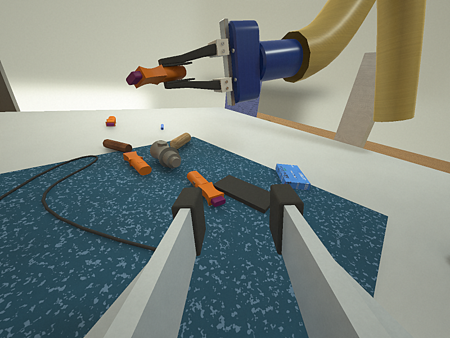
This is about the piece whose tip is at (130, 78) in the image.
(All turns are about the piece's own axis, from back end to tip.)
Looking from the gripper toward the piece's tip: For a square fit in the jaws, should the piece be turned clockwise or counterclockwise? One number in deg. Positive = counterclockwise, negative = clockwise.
+23.8

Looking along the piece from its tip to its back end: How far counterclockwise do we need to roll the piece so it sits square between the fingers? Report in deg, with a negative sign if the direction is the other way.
-23.8

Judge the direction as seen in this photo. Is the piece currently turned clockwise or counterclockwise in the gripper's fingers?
counterclockwise

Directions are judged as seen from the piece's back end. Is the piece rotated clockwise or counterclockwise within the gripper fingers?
clockwise
